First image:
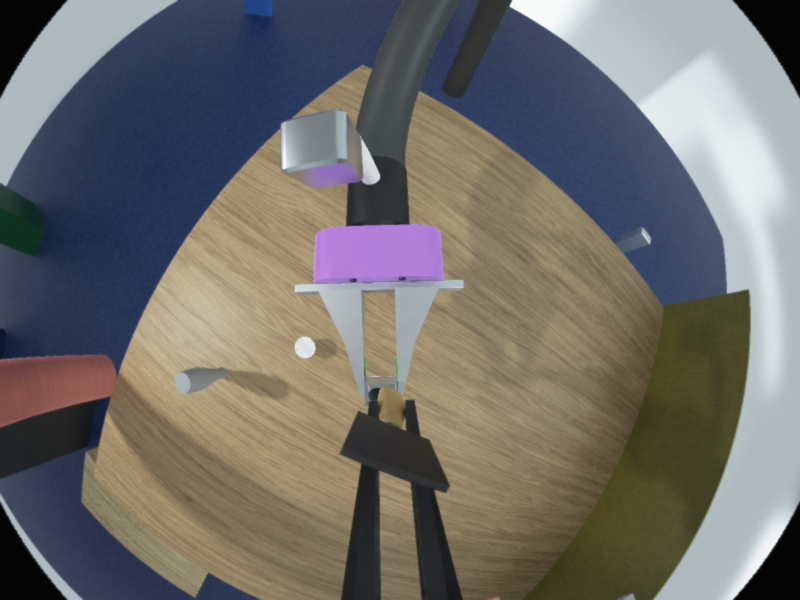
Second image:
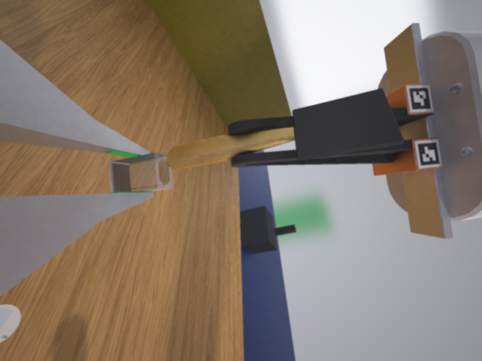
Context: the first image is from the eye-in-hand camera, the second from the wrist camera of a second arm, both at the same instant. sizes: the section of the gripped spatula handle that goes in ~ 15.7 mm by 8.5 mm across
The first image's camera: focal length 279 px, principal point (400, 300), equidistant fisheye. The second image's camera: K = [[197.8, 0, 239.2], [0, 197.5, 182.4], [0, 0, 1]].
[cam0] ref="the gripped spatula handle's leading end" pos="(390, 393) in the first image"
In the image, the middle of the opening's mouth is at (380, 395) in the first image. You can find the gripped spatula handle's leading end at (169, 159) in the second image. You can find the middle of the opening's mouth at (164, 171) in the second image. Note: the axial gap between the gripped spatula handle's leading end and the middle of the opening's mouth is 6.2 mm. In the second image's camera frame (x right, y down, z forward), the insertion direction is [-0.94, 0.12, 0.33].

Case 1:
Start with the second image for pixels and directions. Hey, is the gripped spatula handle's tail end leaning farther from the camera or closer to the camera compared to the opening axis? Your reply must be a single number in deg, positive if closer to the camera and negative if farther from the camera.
1
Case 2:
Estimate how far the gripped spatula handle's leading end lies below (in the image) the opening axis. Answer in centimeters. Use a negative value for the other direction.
-0.70
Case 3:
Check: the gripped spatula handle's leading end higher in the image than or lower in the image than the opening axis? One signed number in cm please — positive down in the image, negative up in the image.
-0.70
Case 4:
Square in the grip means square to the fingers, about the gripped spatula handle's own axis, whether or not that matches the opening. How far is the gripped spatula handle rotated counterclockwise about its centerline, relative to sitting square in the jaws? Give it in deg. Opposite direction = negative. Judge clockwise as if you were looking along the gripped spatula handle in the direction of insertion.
-26
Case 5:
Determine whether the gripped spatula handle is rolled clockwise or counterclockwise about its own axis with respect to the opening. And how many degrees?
clockwise, 26°
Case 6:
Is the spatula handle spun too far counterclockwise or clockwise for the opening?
Clockwise
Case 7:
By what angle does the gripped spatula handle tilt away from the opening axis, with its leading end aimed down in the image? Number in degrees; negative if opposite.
1
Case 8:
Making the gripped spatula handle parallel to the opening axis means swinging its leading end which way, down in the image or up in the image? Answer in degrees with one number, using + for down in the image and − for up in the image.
-1
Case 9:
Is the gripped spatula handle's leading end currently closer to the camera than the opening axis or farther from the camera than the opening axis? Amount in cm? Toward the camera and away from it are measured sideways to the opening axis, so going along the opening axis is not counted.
closer, 0.06 cm
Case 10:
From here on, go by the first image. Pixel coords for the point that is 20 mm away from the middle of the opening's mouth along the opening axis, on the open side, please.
(380, 401)
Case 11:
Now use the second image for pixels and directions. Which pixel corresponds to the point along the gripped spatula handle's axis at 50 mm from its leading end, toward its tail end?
(245, 143)
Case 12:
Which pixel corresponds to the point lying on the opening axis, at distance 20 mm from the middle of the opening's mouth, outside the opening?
(191, 166)
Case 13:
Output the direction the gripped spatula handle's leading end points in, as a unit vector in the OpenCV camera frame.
[-0.93, 0.12, 0.35]
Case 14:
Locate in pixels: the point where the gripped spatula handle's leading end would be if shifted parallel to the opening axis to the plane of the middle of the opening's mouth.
(161, 160)
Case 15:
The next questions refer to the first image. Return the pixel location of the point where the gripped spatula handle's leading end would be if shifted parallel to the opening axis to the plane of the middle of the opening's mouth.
(390, 391)
